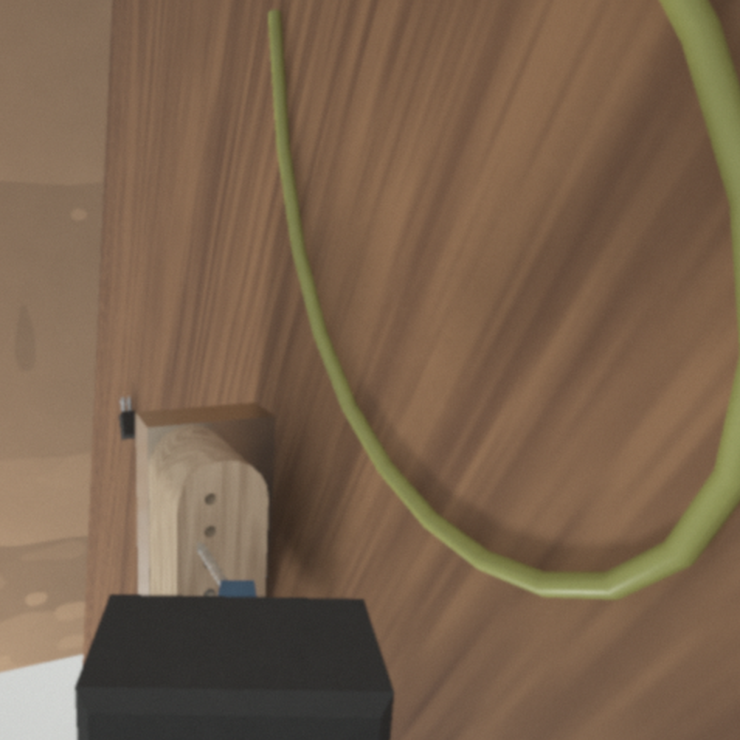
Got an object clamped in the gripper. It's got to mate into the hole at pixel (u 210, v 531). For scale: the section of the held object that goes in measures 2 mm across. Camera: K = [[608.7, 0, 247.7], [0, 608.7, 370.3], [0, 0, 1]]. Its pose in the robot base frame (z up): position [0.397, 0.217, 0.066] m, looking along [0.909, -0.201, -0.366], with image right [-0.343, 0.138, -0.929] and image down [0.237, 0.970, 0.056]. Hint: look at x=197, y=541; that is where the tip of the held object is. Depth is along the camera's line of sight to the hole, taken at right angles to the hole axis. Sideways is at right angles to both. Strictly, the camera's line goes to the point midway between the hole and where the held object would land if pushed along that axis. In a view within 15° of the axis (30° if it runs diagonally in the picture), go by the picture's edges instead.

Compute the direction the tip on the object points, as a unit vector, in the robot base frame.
[0.90, -0.43, 0.00]
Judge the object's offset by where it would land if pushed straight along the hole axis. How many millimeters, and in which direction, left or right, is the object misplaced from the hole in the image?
3.4 mm, left
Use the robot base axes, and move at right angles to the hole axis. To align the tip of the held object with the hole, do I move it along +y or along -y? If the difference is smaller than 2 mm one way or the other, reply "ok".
ok
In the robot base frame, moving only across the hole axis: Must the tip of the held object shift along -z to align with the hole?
yes
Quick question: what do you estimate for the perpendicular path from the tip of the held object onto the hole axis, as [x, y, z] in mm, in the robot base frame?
[-0.6, -1.1, -3.2]
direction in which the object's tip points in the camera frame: [-0.37, -0.21, 0.91]
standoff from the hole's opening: 1.2 mm
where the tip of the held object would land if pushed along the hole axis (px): x=195, y=539
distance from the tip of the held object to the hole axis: 3.5 mm
